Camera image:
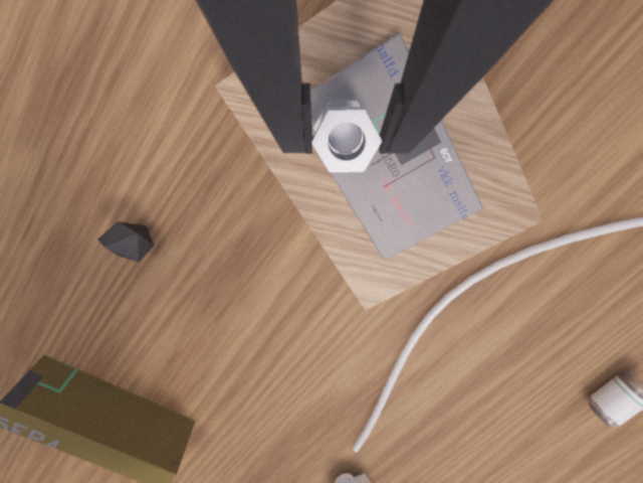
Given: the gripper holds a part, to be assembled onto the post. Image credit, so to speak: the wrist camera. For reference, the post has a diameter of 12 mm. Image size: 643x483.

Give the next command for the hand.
It's lined up and straight, so push it straight on.
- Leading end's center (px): [345, 136]
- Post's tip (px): [345, 136]
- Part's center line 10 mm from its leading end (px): [346, 141]
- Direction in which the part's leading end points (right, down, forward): [0.00, -0.41, 0.91]
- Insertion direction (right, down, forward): [0.00, -0.41, 0.91]
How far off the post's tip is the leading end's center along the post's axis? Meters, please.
Hard to tell from nearly end-on: probably 0.0000 to 0.0110 m. A look from the side would settle it.
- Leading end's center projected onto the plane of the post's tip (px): [345, 136]
